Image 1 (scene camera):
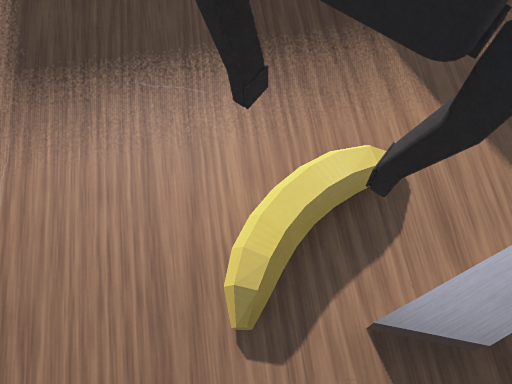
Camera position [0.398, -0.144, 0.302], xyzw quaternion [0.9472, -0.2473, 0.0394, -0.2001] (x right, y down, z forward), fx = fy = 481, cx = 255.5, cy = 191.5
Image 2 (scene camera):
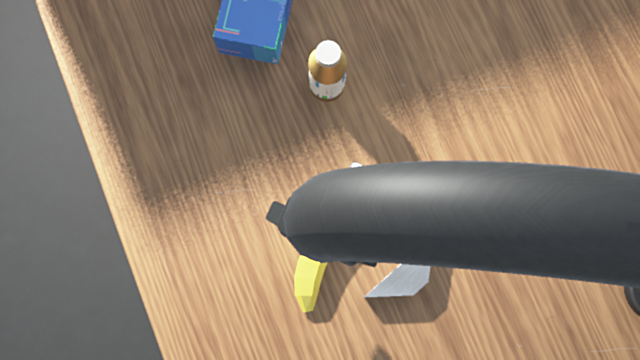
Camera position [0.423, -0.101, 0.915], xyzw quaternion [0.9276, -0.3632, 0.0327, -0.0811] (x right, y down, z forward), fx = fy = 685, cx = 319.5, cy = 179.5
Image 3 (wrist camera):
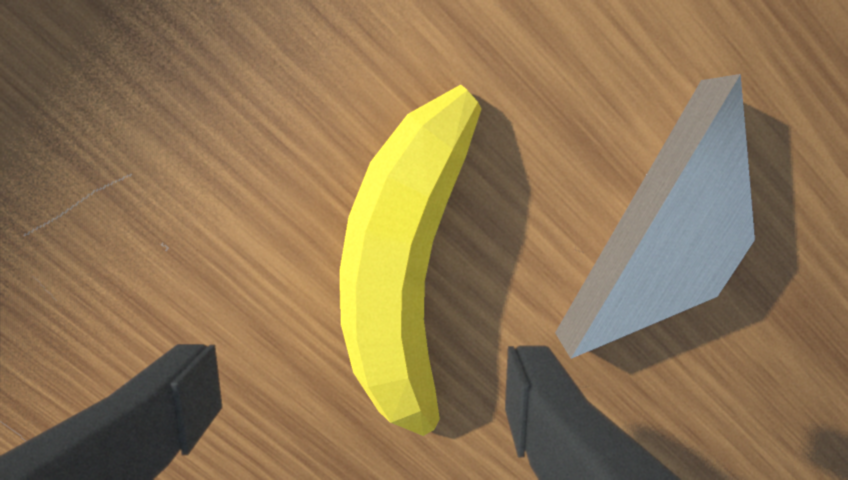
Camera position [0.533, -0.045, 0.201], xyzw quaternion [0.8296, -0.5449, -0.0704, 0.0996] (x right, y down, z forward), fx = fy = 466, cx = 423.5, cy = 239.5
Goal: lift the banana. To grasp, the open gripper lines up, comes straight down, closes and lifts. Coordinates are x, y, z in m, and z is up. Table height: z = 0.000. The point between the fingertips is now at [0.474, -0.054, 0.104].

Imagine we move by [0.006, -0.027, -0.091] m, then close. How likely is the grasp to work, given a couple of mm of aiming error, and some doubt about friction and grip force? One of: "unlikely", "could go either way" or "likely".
unlikely

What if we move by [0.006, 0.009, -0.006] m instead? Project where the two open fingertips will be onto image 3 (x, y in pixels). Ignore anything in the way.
[200, 329] and [477, 331]

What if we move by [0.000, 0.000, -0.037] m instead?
[270, 314] and [486, 315]

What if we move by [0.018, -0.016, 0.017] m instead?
[288, 374] and [637, 376]

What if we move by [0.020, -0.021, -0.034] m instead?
[356, 287] and [580, 287]

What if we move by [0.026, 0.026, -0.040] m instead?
[220, 204] and [443, 204]

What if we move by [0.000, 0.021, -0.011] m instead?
[159, 322] and [424, 324]
